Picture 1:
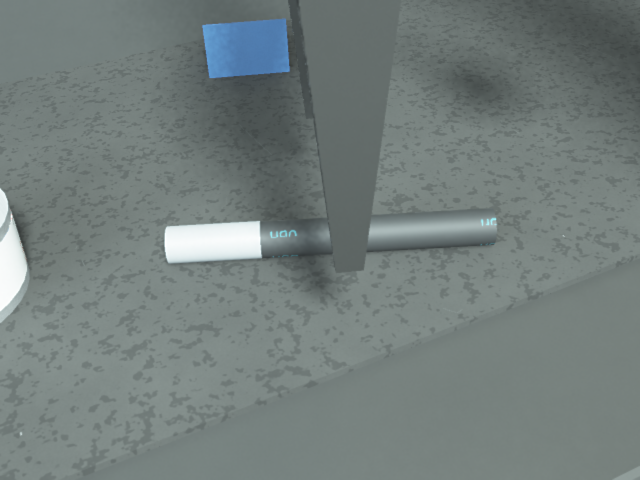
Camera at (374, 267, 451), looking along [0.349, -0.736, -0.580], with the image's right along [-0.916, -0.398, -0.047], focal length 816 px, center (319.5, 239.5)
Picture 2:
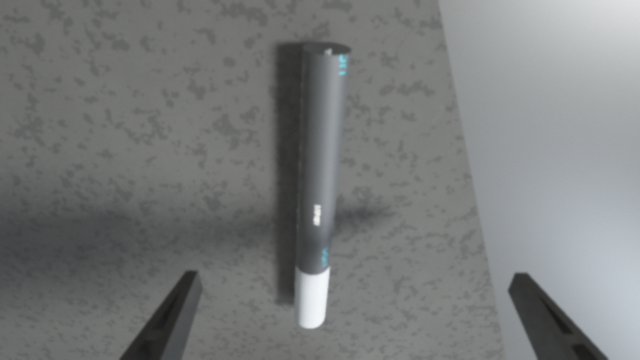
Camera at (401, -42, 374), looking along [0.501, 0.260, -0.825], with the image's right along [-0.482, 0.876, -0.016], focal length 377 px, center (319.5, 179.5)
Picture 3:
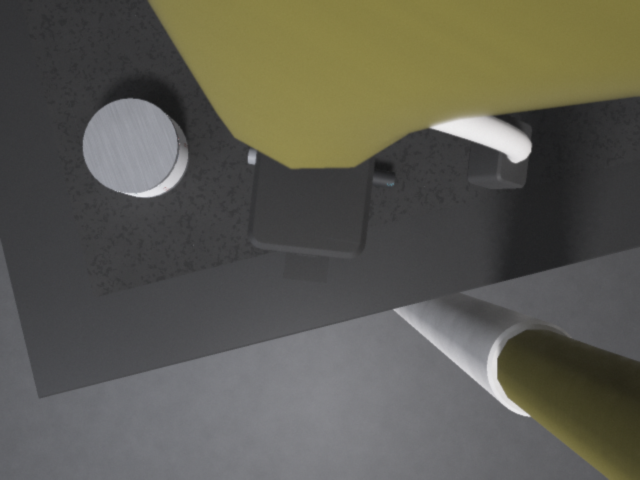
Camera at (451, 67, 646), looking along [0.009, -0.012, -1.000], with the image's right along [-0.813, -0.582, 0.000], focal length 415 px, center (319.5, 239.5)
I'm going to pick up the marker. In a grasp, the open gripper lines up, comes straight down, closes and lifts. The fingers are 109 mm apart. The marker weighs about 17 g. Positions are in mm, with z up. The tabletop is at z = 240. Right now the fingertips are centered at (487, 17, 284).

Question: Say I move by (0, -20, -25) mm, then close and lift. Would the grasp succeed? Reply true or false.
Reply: false

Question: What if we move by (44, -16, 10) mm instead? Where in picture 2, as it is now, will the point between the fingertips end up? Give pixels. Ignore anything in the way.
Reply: (258, 354)

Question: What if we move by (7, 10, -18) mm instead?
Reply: (362, 263)

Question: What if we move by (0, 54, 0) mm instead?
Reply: (473, 327)

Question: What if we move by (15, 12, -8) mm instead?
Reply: (359, 296)
